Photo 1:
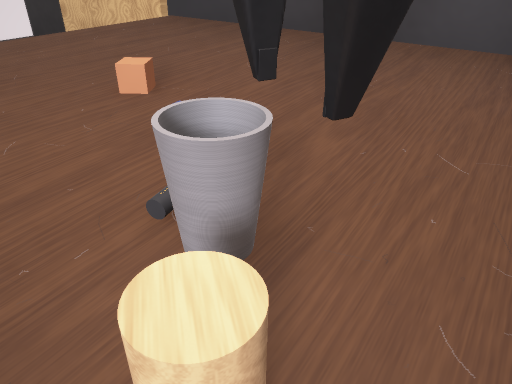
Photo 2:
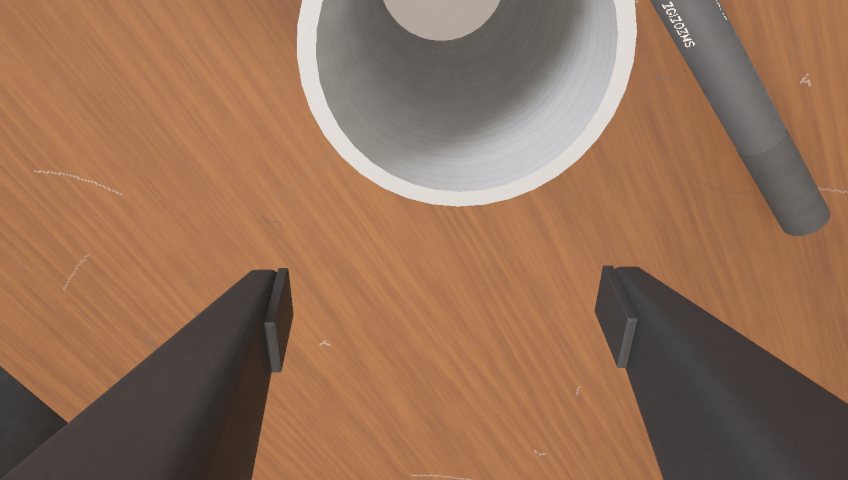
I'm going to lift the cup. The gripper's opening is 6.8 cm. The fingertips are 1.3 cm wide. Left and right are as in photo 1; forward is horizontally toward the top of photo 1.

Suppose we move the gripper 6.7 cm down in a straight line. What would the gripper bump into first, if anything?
Nothing
